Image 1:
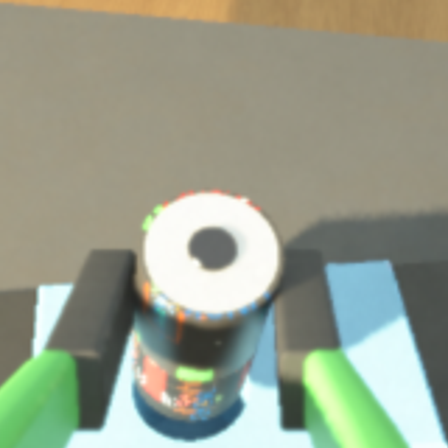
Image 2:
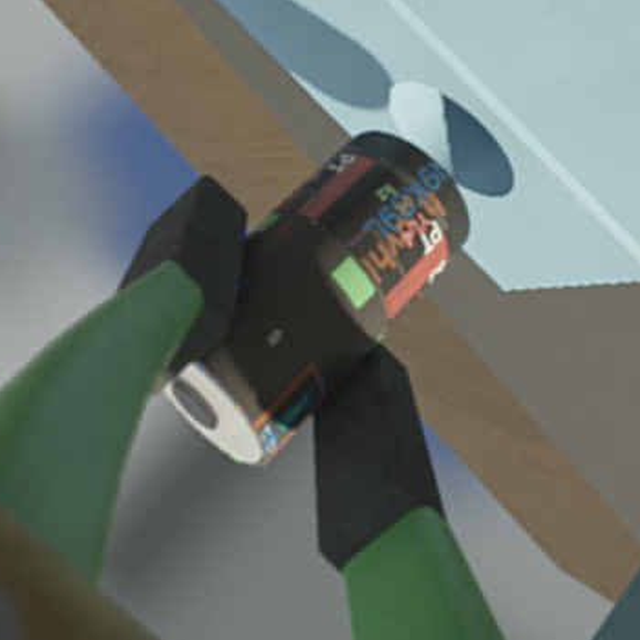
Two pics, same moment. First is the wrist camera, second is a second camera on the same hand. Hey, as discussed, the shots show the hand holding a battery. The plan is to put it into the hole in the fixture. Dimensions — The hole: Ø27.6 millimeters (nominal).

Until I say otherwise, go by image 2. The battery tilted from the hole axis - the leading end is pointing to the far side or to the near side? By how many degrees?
far side, 12°
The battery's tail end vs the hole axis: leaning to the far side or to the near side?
near side
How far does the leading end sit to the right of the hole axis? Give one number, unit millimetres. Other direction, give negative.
+0.5
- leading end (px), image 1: [190, 362]
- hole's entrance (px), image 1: [191, 386]
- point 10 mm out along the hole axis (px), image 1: [190, 361]
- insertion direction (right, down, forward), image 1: [-0.03, 0.77, 0.64]
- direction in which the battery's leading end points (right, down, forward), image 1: [-0.13, 0.62, 0.77]
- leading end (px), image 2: [406, 191]
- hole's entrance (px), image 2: [449, 141]
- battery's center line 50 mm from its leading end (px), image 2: [198, 401]
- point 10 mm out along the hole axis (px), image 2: [413, 180]
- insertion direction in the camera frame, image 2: [0.67, -0.69, 0.28]
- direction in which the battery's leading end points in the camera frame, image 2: [0.66, -0.59, 0.47]
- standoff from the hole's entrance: 13.2 mm
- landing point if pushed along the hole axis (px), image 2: [455, 139]
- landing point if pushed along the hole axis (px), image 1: [191, 395]
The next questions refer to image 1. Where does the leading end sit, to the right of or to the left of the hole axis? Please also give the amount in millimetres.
right, 0.1 mm
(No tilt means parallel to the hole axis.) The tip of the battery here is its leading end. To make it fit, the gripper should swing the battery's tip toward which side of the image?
Right
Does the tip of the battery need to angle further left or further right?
Further right
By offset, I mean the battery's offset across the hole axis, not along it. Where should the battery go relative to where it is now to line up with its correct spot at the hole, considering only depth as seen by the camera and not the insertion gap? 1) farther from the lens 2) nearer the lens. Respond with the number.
1
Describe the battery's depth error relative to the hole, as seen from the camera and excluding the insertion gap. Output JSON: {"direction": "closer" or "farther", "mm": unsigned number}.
{"direction": "closer", "mm": 2.4}
